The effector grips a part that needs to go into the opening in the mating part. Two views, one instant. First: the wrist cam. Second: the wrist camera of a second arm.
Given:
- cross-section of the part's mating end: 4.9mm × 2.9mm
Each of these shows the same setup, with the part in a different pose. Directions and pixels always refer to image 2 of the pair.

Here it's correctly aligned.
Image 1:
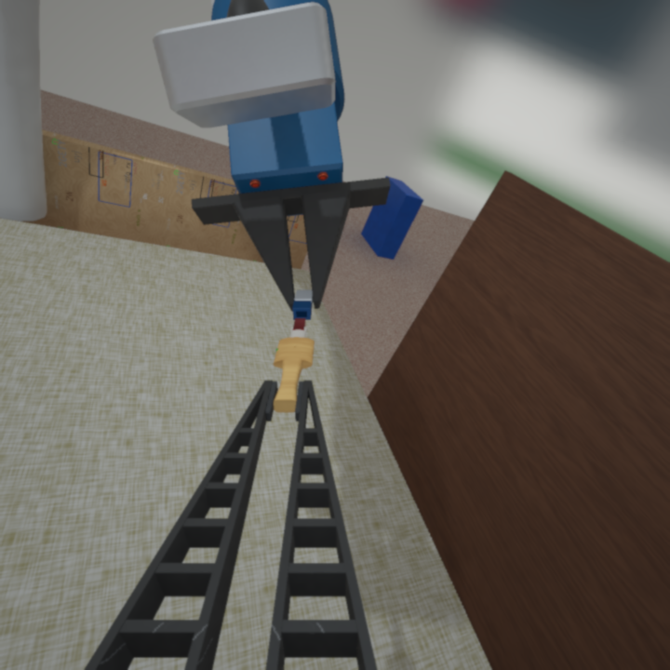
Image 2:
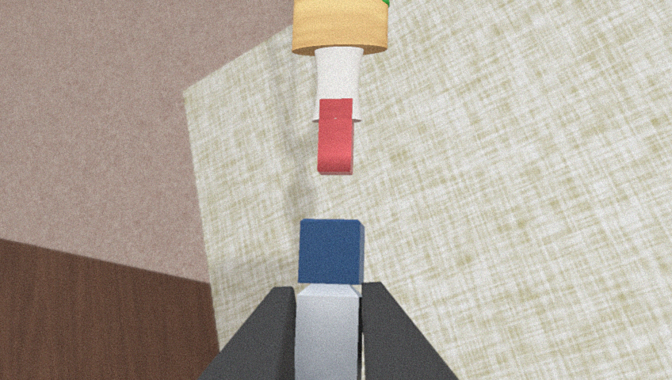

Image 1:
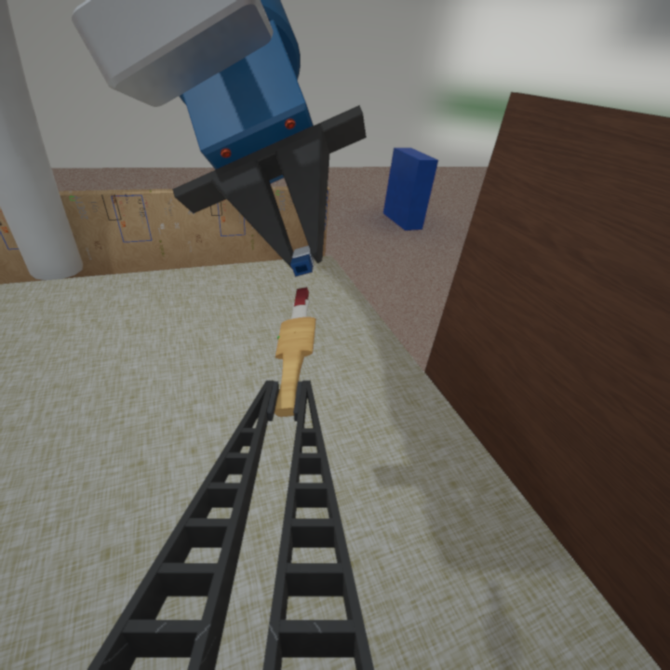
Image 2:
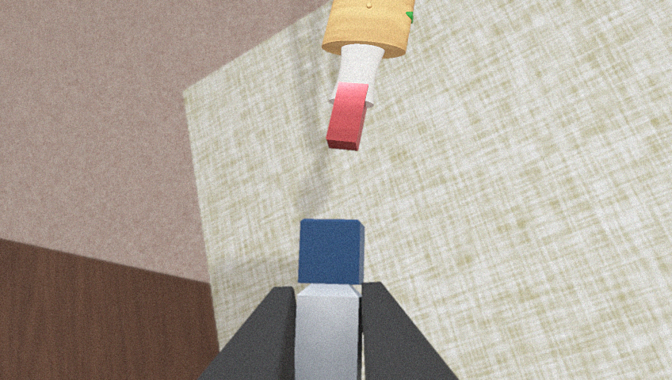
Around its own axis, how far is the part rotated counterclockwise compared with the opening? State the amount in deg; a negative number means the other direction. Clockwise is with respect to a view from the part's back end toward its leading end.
-1.5
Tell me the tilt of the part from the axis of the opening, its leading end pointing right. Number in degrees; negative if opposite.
-9.4
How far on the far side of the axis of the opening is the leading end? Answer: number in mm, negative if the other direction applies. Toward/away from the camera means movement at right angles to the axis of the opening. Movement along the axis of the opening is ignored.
5.1
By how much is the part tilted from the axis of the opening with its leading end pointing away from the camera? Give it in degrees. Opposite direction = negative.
-15.5
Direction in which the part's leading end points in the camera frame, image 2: [-0.19, 0.89, -0.42]

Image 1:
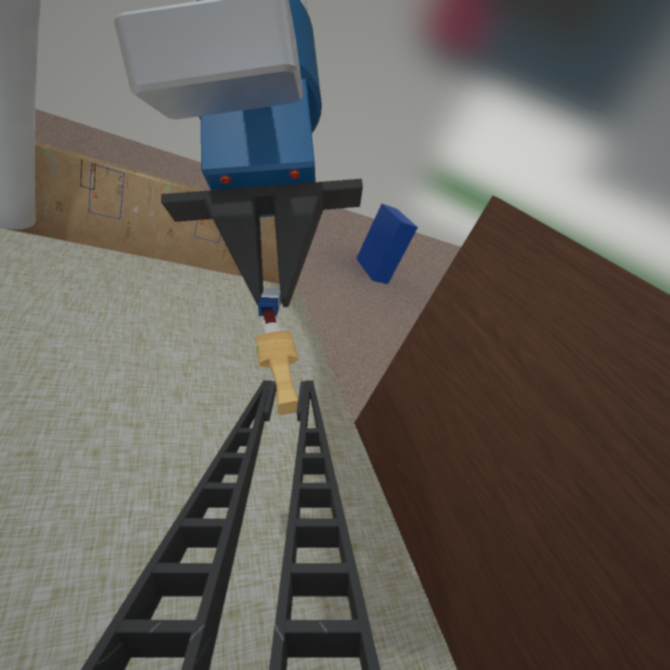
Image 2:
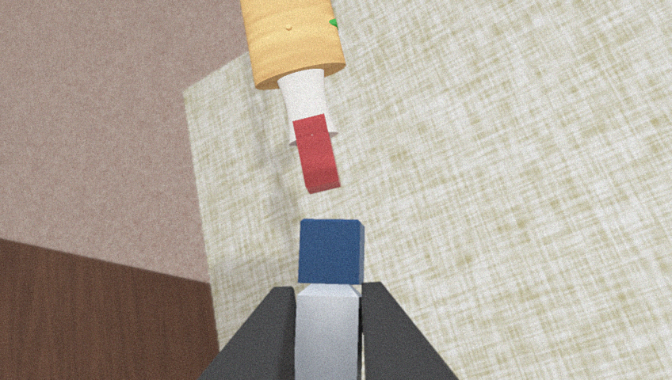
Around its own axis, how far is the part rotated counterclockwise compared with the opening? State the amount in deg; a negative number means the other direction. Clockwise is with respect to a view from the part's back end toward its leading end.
1.5
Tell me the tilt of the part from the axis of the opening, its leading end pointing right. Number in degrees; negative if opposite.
13.0
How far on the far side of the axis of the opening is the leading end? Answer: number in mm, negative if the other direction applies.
-0.7
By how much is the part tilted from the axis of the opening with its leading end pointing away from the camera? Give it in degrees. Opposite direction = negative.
-11.9
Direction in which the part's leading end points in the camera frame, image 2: [0.20, 0.91, -0.35]

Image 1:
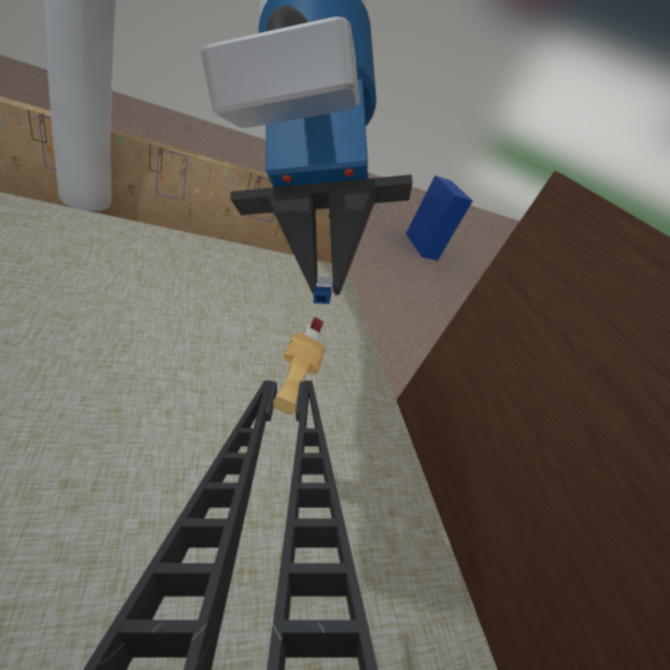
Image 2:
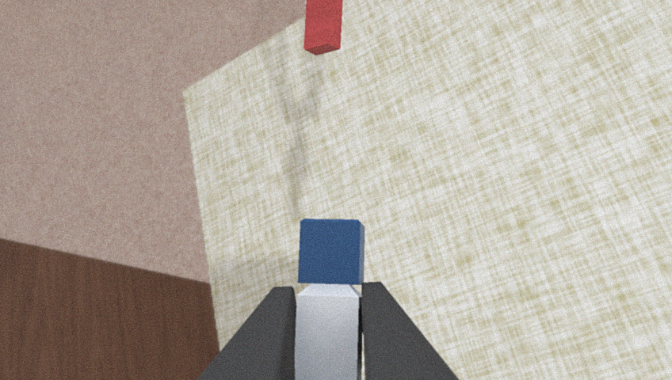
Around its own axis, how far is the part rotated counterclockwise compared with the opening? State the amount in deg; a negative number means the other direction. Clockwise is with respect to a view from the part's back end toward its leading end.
-28.7
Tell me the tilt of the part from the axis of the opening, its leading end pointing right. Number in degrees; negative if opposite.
-1.0
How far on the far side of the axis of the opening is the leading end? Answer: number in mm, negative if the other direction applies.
0.1
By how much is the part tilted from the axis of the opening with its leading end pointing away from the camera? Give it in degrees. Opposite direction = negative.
0.2
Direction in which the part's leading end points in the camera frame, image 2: [-0.05, 0.99, -0.16]

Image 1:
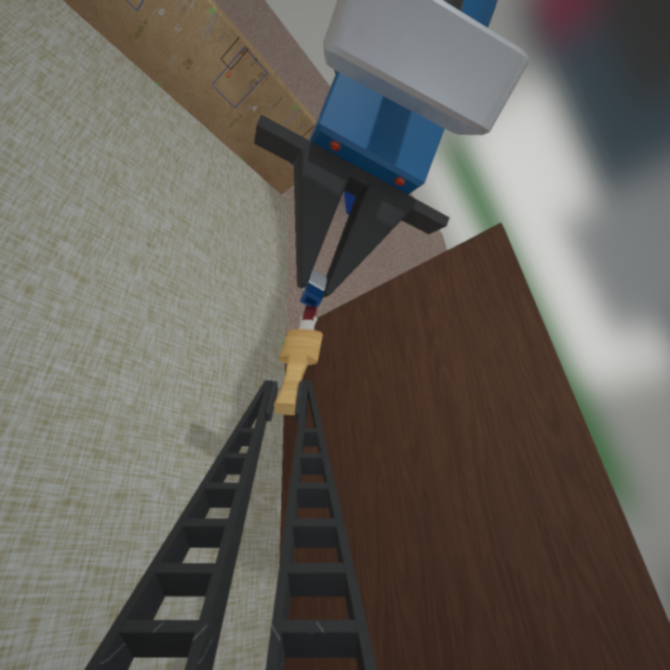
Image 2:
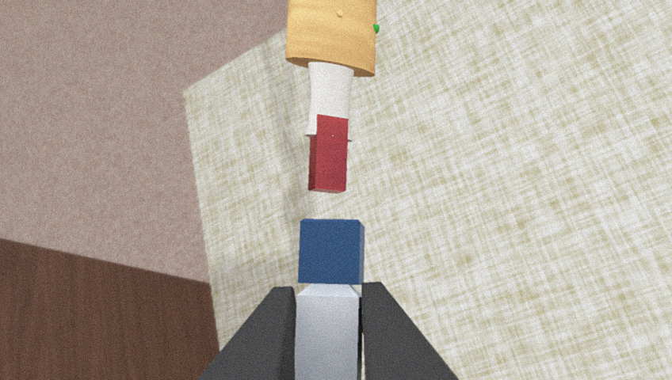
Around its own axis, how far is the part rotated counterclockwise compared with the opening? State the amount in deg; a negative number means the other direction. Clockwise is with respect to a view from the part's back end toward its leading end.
32.4
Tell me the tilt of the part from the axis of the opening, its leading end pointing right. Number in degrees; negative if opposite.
-0.2
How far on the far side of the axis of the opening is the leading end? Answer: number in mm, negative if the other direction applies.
0.5
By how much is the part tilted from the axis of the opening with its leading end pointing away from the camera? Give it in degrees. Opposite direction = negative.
-0.1
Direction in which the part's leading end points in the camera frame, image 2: [-0.03, 0.99, -0.17]
